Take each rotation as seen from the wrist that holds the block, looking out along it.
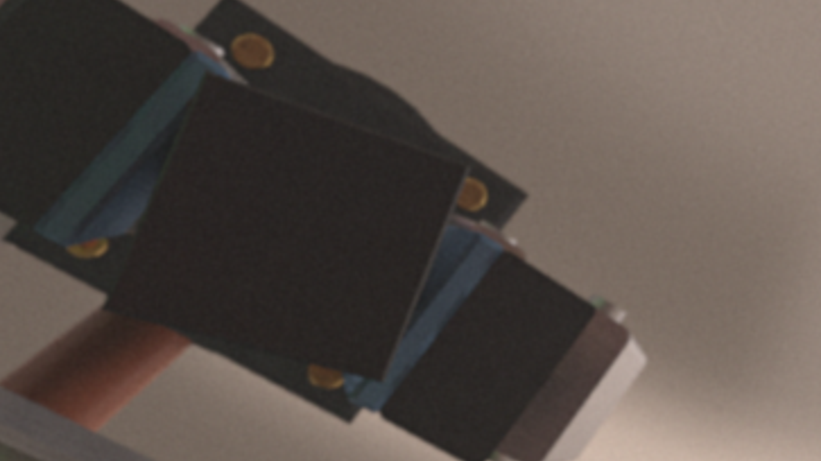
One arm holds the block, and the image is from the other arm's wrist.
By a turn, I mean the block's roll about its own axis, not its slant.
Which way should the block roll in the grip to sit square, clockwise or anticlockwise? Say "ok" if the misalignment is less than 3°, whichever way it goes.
Anticlockwise
